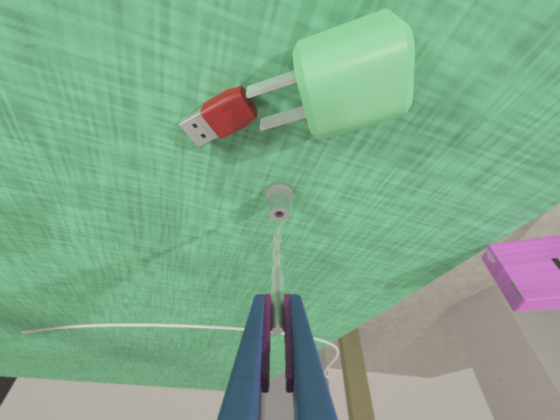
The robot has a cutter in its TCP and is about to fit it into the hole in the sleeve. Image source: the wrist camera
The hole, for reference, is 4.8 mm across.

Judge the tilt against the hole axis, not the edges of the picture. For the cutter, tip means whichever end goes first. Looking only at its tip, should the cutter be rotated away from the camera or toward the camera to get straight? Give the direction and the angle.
Toward the camera, 17.9°
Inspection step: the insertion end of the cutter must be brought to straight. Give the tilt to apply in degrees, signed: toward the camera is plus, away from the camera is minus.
17.9°
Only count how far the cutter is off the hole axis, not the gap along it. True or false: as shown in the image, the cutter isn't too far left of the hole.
False
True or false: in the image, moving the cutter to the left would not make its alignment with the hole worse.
False
